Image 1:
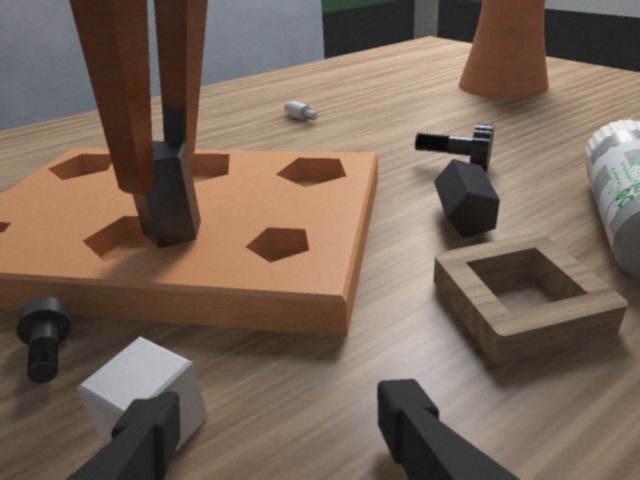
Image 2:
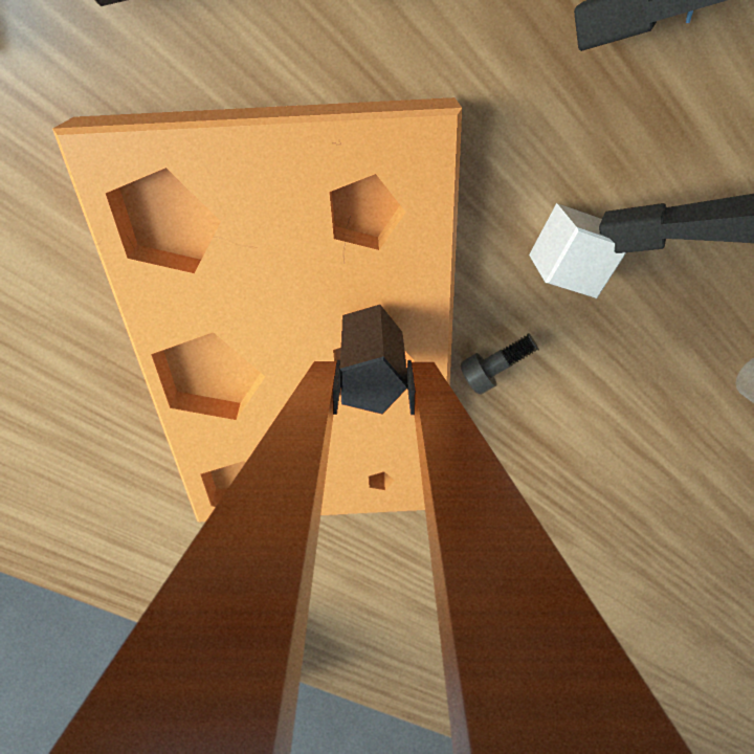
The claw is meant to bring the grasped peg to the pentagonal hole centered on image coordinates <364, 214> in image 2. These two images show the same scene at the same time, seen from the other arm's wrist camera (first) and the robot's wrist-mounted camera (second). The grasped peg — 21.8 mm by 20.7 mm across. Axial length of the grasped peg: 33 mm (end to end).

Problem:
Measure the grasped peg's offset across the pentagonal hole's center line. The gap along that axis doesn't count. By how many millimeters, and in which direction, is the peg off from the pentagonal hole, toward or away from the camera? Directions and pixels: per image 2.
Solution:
41.0 mm away from the camera
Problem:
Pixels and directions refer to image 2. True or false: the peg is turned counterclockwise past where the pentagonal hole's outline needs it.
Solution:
False
